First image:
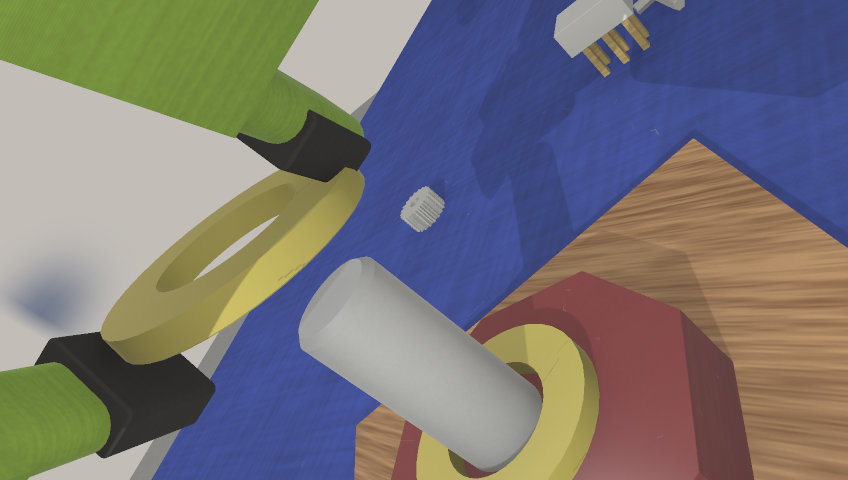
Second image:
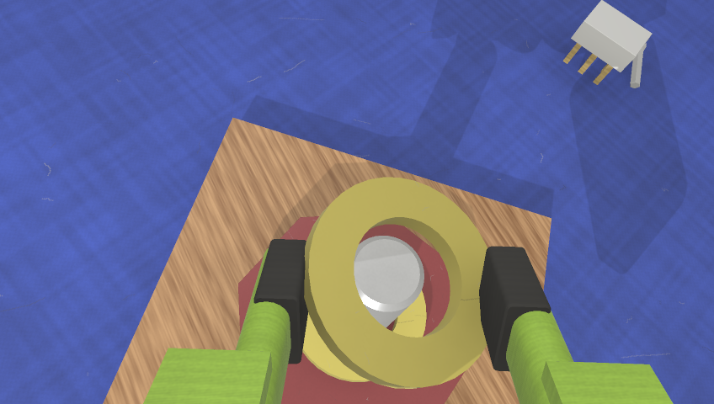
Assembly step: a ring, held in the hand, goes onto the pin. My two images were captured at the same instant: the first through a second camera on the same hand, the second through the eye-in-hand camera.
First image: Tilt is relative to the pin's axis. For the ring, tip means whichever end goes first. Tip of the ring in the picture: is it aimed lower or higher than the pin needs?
lower

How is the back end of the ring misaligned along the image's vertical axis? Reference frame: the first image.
Tilted up

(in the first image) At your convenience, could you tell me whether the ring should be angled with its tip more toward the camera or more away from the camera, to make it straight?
Toward

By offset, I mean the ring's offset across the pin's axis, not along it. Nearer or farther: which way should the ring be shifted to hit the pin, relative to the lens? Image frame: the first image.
Farther

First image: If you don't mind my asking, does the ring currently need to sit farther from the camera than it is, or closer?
farther

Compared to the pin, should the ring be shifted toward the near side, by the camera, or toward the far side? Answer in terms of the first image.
Toward the far side, 9 mm.

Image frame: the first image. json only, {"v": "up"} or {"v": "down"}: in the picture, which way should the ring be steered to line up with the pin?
{"v": "up"}

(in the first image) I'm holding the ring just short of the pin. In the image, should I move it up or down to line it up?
up

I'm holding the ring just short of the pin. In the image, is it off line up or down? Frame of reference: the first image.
down
